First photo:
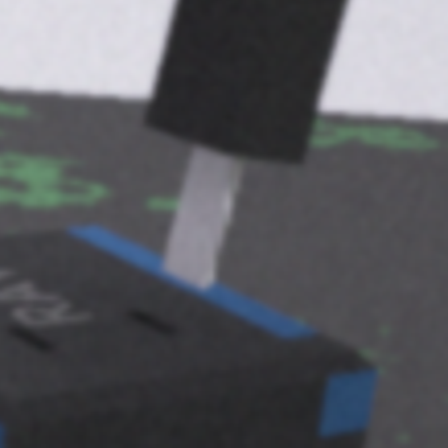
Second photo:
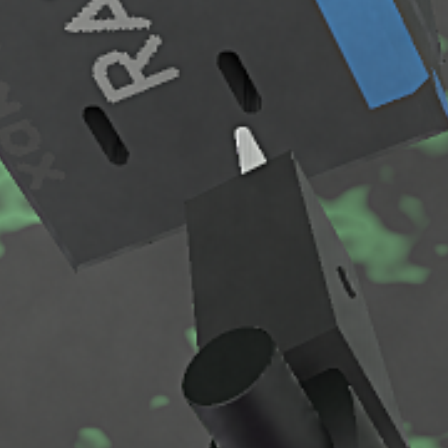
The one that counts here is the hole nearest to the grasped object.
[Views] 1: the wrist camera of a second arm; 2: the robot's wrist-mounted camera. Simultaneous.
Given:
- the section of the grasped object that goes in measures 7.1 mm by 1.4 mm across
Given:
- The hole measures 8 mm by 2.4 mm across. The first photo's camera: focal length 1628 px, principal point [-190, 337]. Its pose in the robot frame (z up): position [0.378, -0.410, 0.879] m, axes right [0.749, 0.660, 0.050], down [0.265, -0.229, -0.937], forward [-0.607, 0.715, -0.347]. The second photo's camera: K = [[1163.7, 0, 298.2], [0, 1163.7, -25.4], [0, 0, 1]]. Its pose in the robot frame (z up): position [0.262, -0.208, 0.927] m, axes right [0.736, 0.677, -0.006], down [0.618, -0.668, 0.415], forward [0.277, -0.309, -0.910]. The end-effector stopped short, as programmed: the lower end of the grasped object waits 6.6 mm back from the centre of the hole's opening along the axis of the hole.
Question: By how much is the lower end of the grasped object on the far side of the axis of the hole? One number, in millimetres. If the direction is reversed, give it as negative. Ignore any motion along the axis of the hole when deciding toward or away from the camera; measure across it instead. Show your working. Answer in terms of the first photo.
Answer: The first photo: tip at [185, 278], hole at [152, 322]
The second photo: tip at [254, 153], hole at [239, 82]
Let g be the gap along the axis, d the offset away from the first photo's camera, and s the offset to the right in the first photo
s ≈ 2.8 mm
In the first photo it looks 5.0 mm out along the axis: 0.95 g + 0.32 d = 5.0
In the second photo it looks 6.9 mm out along the axis: 0.5 g - 0.86 d + 0.13 s = 6.9
Solving: g = 6.5 mm, d = -3.8 mm
=> -3.8
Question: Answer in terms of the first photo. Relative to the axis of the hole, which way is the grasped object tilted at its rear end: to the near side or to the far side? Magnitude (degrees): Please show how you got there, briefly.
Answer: If it were straight, the grasped object would be seen about 73° from end-on
It's seen about 79° from end-on
Its rear end leans 79 - 73 = 6° to the far side, so its tip points to the near side
=> Far side, 6 degrees
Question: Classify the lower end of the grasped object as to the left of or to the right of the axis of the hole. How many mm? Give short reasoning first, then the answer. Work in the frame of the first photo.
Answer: Tip at [185, 278], hole at [152, 322]
Gap along the axis ≈ 6.6 mm
Pushed straight in, it lands at [177, 337]
Its miss has a component of 26.4 px right
Scale that way ≈ 9.48 px/mm
Offset = 26.4 / 9.48 = 2.8 mm
=> Right, 2.8 mm
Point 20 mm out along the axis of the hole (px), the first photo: [176, 143]
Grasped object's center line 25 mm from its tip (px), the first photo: [248, 42]
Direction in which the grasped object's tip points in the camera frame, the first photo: [-0.19, 0.94, 0.28]
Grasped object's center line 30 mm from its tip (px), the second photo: [293, 345]
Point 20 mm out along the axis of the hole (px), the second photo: [228, 194]
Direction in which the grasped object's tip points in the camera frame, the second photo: [-0.14, -0.35, 0.93]
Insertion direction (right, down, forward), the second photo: [0.01, -0.41, 0.91]
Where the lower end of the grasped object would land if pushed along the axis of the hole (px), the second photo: [256, 118]
